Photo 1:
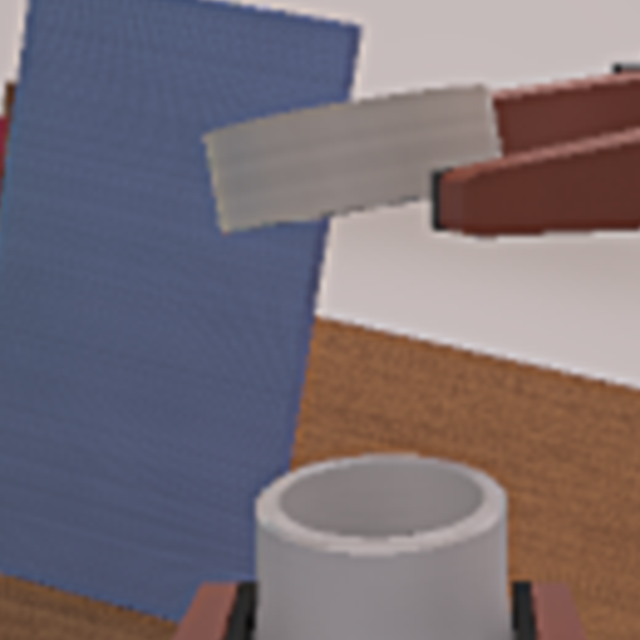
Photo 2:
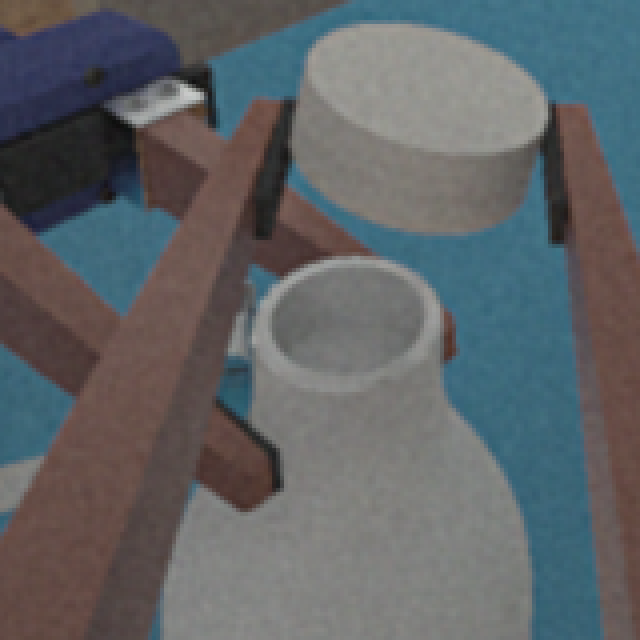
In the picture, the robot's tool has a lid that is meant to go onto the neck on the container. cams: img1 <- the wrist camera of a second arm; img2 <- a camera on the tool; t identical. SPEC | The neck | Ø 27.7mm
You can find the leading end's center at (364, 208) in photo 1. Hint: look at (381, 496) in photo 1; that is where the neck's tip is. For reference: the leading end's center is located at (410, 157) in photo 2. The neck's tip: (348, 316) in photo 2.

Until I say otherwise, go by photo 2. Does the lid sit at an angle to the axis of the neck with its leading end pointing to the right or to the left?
left

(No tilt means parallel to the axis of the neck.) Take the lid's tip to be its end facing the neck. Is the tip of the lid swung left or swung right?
It's swung left.

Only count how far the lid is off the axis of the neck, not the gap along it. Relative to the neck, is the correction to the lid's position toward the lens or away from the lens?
Away from the lens

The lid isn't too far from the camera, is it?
No, it isn't.
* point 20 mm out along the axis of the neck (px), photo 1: (378, 319)
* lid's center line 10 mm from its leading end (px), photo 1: (349, 122)
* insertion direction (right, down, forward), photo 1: [0.01, 0.99, 0.15]
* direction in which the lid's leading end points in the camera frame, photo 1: [0.17, 0.98, 0.01]
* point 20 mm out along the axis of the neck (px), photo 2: (347, 195)
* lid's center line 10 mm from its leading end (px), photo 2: (426, 90)
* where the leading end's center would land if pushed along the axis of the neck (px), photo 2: (408, 349)
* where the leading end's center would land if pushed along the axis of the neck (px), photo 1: (369, 461)

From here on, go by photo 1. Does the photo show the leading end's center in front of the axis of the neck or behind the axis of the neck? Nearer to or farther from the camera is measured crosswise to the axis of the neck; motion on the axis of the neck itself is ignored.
behind

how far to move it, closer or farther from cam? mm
closer, 11.1 mm
